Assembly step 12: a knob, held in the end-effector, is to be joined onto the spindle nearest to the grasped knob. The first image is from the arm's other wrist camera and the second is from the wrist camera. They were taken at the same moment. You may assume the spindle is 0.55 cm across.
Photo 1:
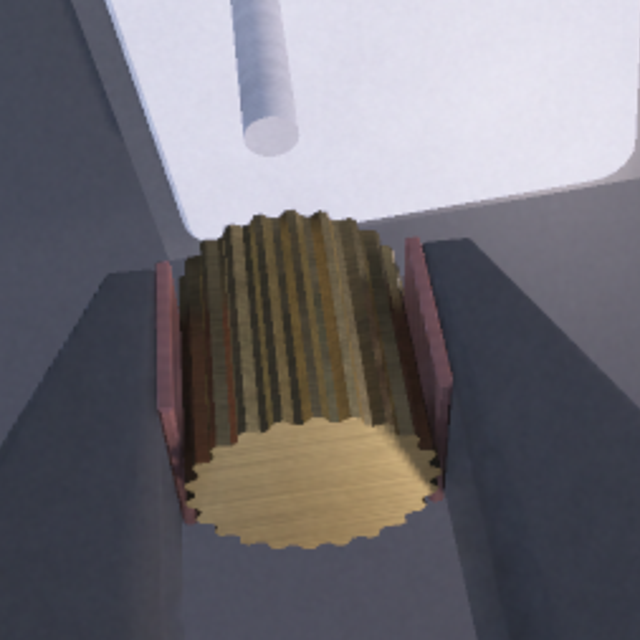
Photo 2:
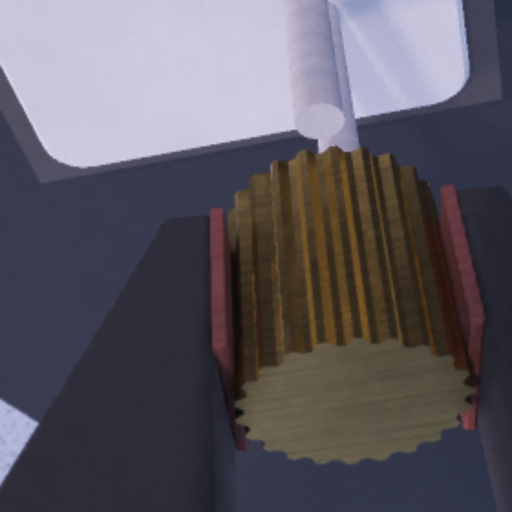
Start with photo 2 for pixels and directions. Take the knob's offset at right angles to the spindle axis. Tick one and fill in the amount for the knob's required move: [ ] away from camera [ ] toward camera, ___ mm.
Away from camera, 3.1 mm

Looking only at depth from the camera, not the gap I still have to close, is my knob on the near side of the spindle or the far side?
It's on the near side.
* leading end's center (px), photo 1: (288, 283)
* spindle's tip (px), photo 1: (271, 136)
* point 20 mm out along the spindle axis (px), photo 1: (291, 301)
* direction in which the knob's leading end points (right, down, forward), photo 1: [-0.05, -0.68, 0.74]
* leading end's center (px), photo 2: (331, 216)
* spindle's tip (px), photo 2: (319, 121)
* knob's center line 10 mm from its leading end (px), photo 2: (342, 304)
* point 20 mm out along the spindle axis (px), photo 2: (337, 272)
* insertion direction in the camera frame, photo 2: [-0.05, -0.68, 0.74]
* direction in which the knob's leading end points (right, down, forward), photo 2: [-0.05, -0.68, 0.74]
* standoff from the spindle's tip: 15.7 mm
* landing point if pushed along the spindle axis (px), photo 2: (317, 101)
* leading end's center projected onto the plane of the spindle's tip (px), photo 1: (273, 159)
